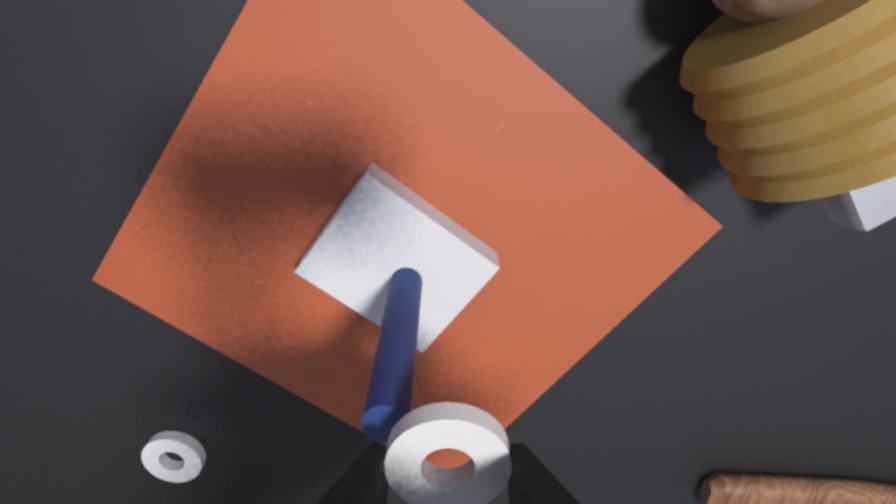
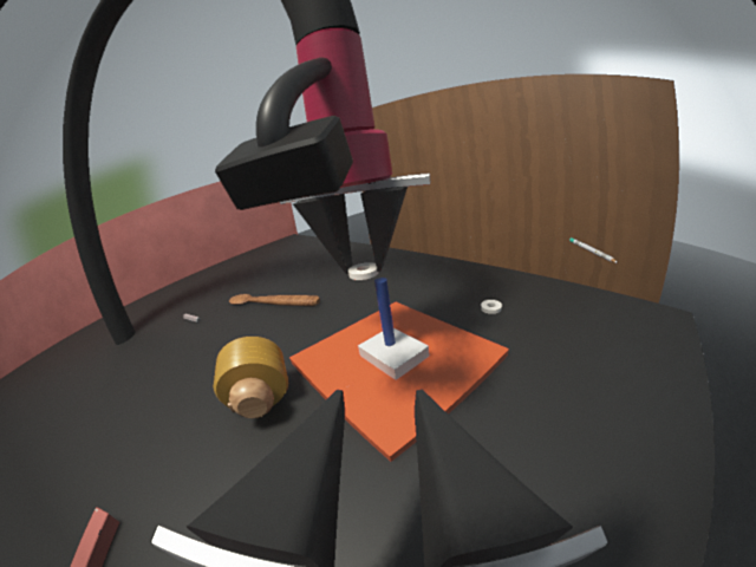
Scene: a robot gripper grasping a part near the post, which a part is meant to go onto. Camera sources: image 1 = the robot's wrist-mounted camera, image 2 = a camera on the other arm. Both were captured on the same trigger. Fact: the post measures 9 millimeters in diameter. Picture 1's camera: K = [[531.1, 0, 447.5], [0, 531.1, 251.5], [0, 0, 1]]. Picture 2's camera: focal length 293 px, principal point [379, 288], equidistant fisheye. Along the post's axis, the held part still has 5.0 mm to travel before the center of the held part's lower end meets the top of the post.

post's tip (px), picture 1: [385, 424]
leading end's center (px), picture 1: [448, 448]
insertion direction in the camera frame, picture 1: [0.00, -0.42, 0.91]
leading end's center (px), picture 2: [364, 273]
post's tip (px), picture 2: [380, 280]
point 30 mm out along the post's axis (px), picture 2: [374, 239]
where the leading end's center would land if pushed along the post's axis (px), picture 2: [365, 280]
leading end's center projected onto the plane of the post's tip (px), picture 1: [448, 428]

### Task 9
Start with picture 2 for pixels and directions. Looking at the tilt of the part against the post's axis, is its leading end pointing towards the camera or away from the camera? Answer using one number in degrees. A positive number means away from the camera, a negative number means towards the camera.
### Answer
0

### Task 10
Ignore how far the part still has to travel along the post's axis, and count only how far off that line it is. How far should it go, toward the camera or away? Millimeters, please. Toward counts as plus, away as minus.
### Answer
+4.3 mm

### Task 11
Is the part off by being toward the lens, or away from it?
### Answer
Away from the lens, 4.3 mm.

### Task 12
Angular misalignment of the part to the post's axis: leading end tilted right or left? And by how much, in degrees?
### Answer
0 degrees

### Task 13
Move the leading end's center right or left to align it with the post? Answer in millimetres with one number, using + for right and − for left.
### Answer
+10.8
